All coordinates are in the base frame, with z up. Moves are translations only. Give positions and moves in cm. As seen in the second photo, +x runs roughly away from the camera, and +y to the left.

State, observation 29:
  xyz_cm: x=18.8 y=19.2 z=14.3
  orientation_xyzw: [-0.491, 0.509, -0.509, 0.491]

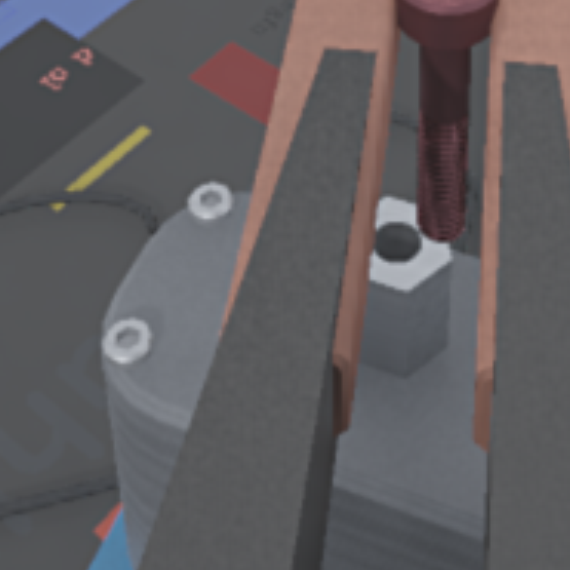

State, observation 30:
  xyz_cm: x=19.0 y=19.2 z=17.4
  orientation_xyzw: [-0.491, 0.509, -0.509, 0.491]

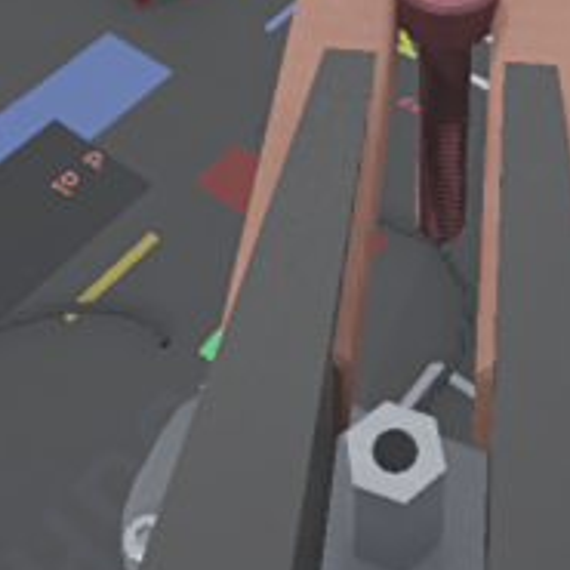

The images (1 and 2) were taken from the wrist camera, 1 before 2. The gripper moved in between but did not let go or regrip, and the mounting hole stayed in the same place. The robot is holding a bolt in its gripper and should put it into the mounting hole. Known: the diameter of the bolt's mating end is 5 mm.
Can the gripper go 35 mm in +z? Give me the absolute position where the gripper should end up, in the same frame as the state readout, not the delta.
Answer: x=19.0 y=19.2 z=20.9
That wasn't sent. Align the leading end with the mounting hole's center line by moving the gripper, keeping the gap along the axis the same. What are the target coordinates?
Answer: x=19.3 y=19.6 z=17.4
